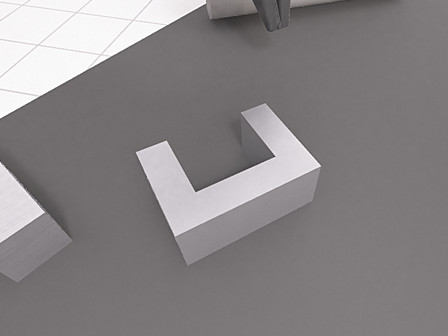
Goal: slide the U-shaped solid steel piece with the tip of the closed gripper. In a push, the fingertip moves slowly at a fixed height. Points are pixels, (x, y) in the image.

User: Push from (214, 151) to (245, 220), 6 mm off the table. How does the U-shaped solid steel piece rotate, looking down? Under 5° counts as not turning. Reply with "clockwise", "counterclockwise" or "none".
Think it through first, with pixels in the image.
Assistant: In the image, it goes mostly down.
The center of mass is at (234, 185). Projected to the push's height, it's at (235, 195).
The push's line passes through the center of mass.
Pushing down, through the center of mass, slides it with almost no turn.
Answer: none
